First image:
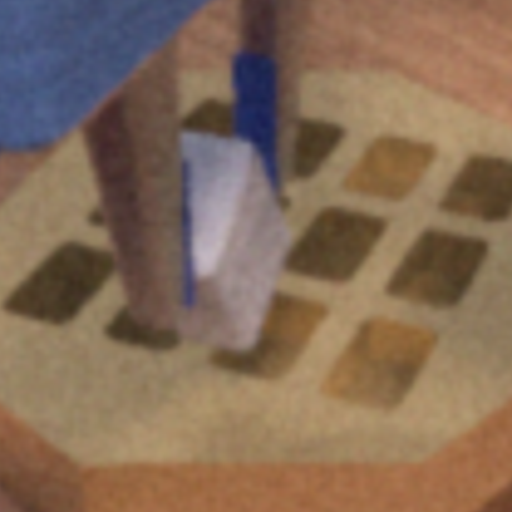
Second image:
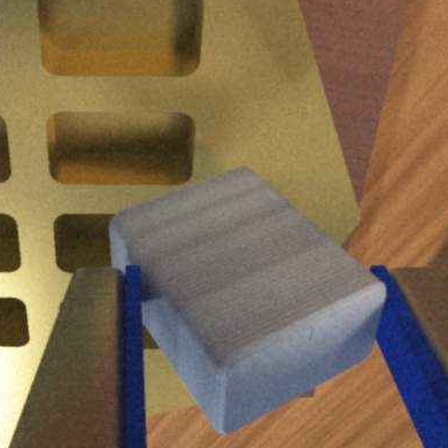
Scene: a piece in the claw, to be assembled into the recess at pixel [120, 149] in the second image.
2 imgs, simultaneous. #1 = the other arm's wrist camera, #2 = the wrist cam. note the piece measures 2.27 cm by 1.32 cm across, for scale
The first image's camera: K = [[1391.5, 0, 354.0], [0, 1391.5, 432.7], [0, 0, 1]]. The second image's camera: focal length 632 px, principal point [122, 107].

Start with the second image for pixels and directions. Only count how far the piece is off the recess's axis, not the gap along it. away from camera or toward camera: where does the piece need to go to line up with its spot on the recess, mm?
toward camera, 2.0 mm
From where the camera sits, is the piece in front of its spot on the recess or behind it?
behind
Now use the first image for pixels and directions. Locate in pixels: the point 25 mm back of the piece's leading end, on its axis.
[195, 205]
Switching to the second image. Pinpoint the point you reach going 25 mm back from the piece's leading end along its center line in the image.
[299, 353]
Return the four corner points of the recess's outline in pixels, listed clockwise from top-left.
[44, 111], [196, 112], [191, 185], [50, 184]
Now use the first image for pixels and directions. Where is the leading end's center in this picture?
[236, 286]
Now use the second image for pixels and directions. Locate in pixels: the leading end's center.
[181, 221]
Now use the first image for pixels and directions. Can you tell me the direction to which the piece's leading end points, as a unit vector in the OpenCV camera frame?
[0.16, 0.37, 0.91]
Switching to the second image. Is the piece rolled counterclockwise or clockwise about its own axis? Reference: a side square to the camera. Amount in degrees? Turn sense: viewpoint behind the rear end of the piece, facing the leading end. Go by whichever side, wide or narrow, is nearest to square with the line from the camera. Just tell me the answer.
clockwise, 31°
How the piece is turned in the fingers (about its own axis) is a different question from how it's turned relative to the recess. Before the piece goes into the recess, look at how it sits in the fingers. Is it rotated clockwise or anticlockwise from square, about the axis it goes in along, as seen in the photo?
It's rotated anticlockwise from square.
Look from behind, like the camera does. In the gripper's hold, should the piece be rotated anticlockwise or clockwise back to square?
It should be rotated clockwise by 3 degrees.
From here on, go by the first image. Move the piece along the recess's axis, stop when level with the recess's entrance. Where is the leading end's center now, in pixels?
[240, 361]
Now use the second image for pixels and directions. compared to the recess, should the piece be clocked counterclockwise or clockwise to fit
clockwise
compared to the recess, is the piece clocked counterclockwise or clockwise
counterclockwise
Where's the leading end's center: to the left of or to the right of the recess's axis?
right
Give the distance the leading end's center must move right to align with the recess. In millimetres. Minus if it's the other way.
-8.7
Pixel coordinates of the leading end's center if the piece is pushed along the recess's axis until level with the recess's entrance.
[175, 158]
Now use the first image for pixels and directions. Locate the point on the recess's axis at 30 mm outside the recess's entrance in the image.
[264, 183]
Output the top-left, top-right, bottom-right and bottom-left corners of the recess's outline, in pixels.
[261, 287], [334, 305], [280, 384], [203, 363]
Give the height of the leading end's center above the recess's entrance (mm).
15.5 mm
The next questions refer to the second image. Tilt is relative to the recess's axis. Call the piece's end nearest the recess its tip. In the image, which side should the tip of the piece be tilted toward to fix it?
Right
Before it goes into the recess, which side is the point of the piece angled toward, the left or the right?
It's angled toward the left.
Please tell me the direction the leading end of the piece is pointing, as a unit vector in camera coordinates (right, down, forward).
[-0.45, -0.45, 0.77]
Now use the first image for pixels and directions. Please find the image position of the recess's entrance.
[270, 333]
